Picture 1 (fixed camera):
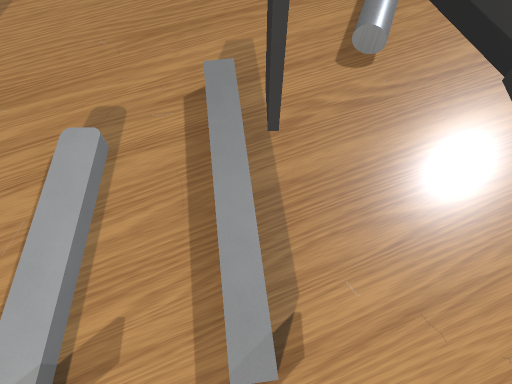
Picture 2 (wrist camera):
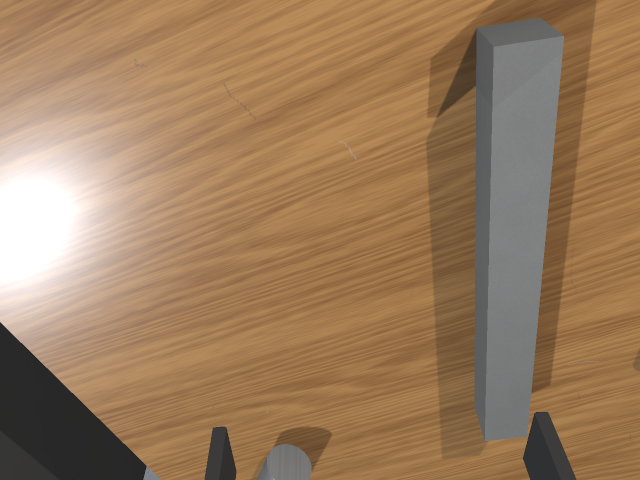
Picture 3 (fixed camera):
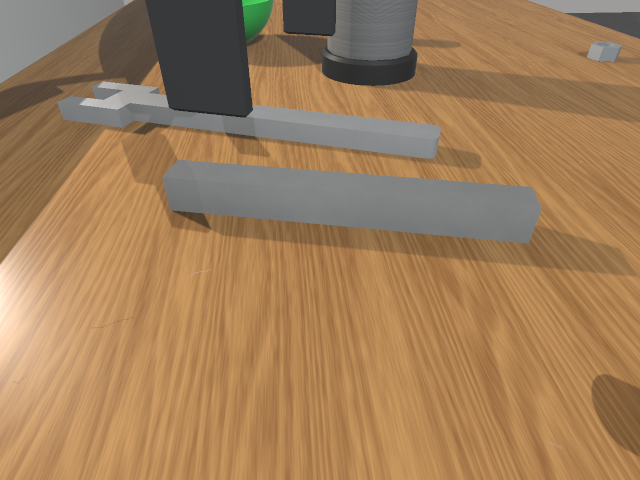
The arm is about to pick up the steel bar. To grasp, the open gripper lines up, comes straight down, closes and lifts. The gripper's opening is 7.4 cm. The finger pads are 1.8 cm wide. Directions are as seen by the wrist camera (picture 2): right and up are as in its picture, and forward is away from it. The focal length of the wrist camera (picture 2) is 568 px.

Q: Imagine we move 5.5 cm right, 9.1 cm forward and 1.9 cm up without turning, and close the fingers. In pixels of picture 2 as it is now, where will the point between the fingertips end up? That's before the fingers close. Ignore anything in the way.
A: (491, 315)

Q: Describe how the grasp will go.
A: It's held firmly, and lifts cleanly.

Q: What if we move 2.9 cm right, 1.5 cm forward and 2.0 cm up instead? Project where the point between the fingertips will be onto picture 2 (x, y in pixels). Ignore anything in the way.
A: (479, 347)

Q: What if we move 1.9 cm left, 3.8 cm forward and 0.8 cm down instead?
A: (308, 423)

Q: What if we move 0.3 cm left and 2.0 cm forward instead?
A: (361, 415)
